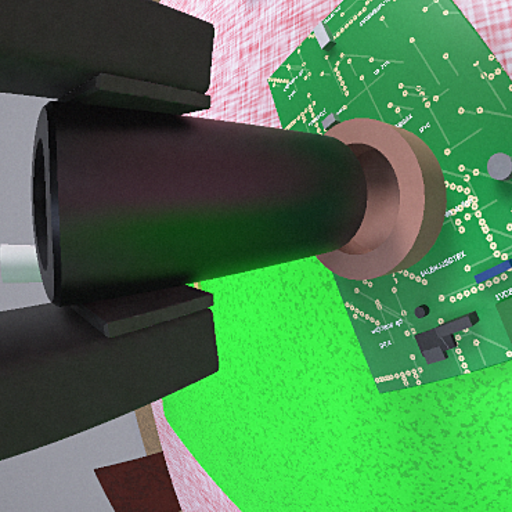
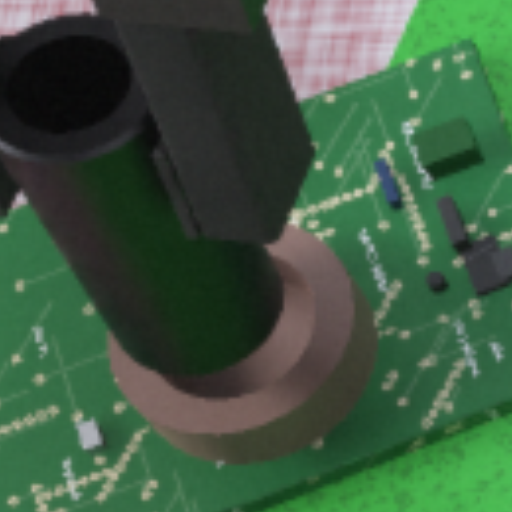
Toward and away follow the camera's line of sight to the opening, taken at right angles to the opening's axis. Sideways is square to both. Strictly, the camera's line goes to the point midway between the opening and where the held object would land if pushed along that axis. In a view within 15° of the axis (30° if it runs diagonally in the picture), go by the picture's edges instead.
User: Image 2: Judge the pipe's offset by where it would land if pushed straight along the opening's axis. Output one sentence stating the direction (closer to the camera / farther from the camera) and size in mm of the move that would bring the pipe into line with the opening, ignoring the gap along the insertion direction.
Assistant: Move it 0.8 mm farther from the camera.
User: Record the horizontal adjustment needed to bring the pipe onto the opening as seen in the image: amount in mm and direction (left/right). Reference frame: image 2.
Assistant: 2.2 mm right
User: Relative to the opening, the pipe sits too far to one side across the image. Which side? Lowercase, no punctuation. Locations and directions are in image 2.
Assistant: left
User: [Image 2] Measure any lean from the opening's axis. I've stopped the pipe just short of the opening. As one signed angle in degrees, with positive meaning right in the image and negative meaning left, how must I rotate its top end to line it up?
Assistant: -6°
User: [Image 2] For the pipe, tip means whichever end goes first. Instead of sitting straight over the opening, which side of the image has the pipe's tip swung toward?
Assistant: Left
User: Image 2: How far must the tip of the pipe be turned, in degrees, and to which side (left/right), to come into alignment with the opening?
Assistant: 6 degrees, right
